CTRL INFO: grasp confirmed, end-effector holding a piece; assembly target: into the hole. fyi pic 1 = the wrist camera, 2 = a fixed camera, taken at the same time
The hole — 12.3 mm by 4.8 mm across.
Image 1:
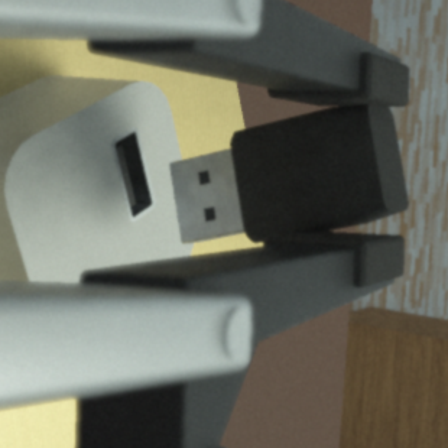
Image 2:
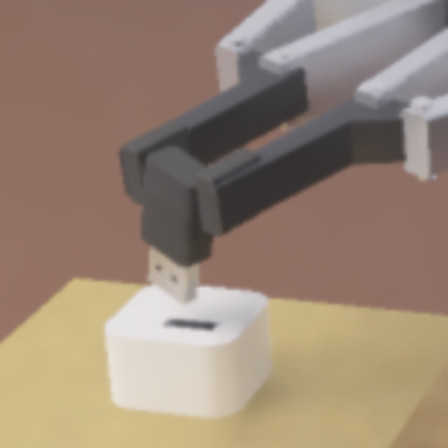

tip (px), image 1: (183, 203)
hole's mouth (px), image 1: (133, 174)
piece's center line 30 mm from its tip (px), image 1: (366, 162)
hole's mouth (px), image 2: (191, 324)
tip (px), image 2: (172, 290)
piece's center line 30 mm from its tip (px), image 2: (180, 179)
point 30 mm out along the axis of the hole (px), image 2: (180, 199)
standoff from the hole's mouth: 8.1 mm
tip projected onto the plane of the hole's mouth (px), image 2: (175, 323)
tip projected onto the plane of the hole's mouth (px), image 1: (140, 197)
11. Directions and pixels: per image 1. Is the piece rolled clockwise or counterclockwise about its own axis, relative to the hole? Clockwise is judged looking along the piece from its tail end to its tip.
clockwise
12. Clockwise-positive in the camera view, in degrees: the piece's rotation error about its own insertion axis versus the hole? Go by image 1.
26°
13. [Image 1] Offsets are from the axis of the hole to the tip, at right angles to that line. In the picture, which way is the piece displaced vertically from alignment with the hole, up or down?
Down
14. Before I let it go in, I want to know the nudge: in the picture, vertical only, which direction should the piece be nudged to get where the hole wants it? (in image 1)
Up
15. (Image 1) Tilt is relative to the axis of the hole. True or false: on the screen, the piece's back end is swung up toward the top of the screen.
True
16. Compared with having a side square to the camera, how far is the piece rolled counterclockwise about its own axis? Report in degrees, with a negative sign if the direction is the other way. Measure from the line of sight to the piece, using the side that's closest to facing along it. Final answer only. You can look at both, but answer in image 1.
-7
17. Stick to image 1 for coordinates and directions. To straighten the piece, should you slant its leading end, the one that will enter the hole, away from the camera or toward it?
away
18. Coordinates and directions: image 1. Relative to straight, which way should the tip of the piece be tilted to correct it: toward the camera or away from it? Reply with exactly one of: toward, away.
away
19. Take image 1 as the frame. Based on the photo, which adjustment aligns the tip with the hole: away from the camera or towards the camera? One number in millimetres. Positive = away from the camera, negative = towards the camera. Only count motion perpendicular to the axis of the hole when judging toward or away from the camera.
-2.1
